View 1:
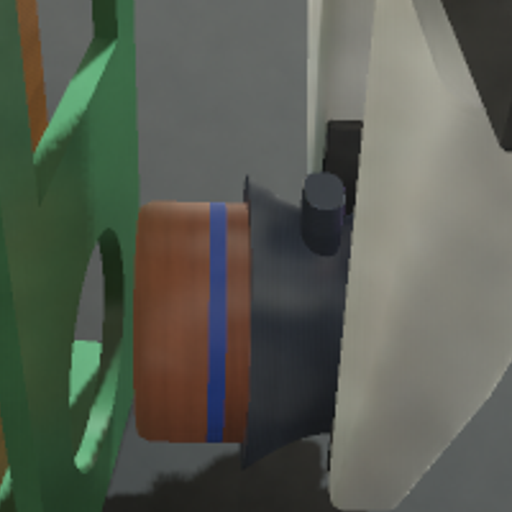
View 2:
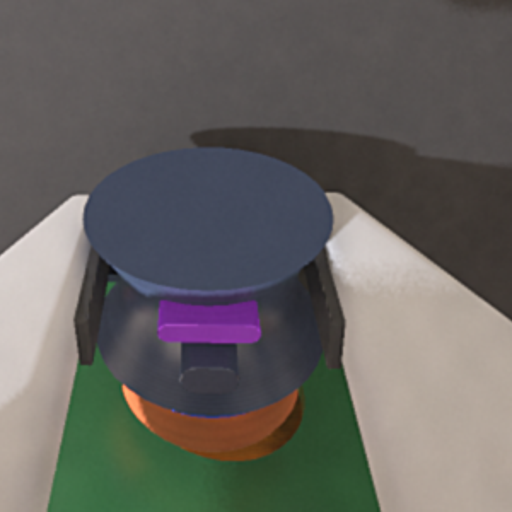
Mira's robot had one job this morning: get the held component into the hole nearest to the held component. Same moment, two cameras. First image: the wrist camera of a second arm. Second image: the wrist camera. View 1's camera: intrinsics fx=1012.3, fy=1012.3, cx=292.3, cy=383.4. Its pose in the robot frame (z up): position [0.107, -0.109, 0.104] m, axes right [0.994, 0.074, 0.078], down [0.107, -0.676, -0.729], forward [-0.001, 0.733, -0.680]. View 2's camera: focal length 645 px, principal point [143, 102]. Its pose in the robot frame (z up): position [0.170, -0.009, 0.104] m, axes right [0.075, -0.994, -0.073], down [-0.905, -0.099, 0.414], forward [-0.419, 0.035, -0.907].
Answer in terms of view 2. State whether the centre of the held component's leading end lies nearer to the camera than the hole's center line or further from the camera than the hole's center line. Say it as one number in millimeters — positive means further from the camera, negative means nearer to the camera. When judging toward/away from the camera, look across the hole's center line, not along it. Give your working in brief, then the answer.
View 2: leading end at [209, 377], hole at [218, 382]
View 1: leading end at [140, 322], hole at [99, 351]
Let g be the gap along the axis, d the offset away from view 2's camera, and s the offset to the right in view 2
s ≈ -1.5 mm
In view 2 it looks 0.4 mm out along the axis: 0.68 g + 0.73 d + 0.01 s = 0.4
In view 1 it looks 4.2 mm out along the axis: 0.98 g + 0.1 d - 0.16 s = 4.2
Solving: g = 4.4 mm, d = -3.5 mm
Answer: -3.5

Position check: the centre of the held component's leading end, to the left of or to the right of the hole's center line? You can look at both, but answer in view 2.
left
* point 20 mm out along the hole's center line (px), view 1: [272, 369]
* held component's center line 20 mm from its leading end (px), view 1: [314, 325]
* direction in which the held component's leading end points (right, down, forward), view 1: [-1.00, -0.01, -0.09]
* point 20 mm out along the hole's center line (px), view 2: [234, 286]
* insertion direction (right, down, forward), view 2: [-0.08, 0.90, 0.42]
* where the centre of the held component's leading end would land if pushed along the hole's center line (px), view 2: [206, 397]
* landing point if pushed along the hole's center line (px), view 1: [102, 318]

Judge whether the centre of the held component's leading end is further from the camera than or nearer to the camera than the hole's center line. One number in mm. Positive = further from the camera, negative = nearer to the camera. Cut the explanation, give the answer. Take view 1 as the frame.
-0.6

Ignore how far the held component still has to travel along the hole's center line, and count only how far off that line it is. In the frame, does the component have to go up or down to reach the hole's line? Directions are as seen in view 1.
It has to go down in the frame.

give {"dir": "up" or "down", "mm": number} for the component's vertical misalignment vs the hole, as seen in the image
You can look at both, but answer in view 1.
{"dir": "up", "mm": 3.8}
